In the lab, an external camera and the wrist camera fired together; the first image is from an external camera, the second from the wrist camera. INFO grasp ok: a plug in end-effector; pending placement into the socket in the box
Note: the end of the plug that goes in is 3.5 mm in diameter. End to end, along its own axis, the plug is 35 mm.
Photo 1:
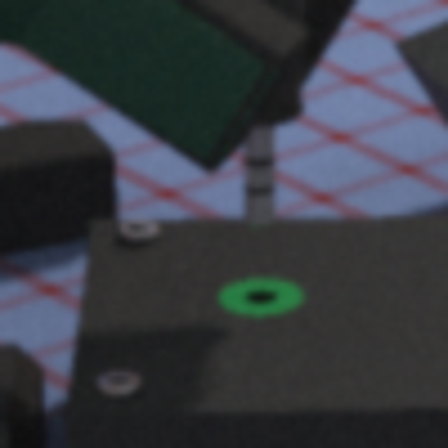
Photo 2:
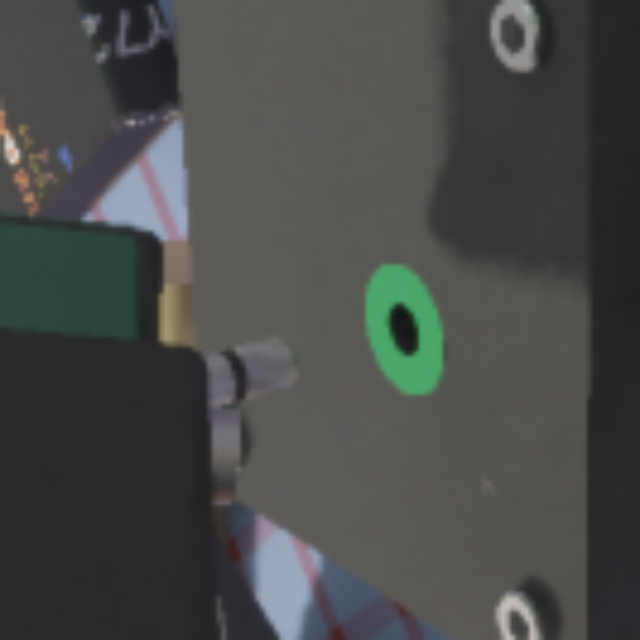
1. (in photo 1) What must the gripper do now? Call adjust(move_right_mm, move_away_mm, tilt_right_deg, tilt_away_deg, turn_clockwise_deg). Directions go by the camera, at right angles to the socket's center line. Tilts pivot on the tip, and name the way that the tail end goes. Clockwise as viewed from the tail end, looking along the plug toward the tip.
adjust(-0.1, 0.0, 0, 0, 0)
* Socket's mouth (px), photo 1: [261, 297]
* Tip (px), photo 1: [260, 222]
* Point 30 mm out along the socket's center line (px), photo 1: [256, 58]
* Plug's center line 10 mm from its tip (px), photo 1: [258, 143]
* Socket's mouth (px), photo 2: [404, 329]
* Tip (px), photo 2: [287, 360]
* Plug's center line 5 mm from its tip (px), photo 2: [224, 377]
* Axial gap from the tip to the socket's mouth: 10 mm
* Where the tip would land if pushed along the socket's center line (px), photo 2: [403, 329]
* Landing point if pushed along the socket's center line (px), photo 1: [262, 297]
